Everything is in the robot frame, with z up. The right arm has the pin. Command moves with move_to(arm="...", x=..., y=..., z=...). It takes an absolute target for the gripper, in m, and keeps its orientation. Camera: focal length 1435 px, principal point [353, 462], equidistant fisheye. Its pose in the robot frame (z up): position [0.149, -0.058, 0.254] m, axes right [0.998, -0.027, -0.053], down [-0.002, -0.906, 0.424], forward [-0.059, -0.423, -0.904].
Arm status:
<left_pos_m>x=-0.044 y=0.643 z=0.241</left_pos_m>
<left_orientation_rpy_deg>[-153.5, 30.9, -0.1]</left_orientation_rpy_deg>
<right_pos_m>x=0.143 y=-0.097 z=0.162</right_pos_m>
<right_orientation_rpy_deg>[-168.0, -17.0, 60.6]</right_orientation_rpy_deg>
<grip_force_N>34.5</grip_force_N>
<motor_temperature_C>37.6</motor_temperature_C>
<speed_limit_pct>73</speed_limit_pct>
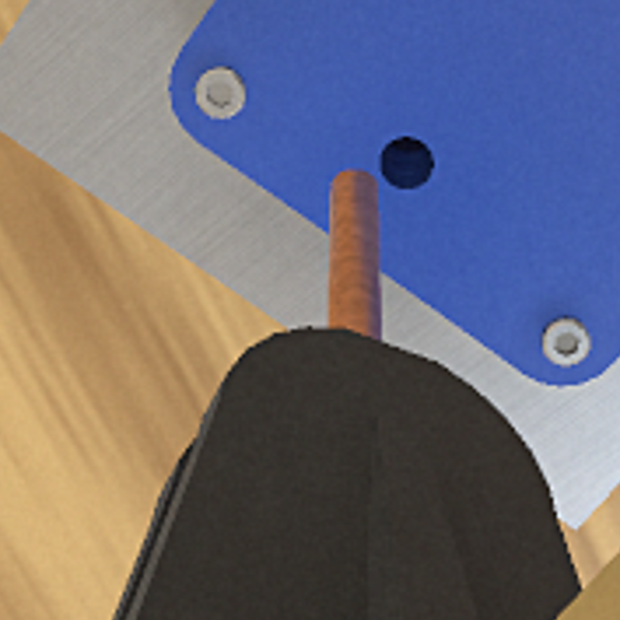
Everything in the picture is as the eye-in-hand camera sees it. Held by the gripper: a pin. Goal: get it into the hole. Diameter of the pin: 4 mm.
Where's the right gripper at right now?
x=0.143 y=-0.097 z=0.162
